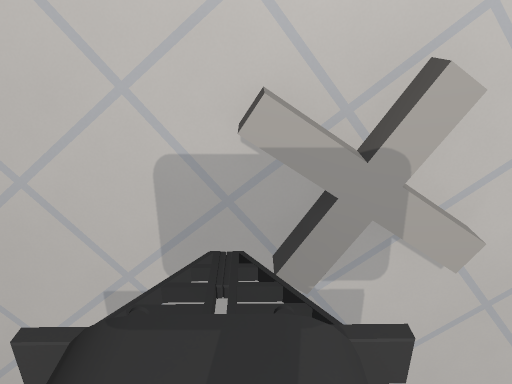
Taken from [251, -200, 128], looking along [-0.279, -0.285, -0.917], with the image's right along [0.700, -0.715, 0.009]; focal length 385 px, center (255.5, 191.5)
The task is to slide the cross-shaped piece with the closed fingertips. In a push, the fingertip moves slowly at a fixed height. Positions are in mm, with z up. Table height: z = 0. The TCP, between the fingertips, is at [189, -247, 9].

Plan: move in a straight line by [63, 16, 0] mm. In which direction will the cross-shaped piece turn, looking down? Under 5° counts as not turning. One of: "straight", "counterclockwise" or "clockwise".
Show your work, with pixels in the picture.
The push goes from [226, 257] to [327, 99].
In the picture, it goes mostly up.
The center of mass is at [364, 184].
The push's line passes left of the center of mass.
Pushing up, left of the center of mass, turns it clockwise.
Answer: clockwise
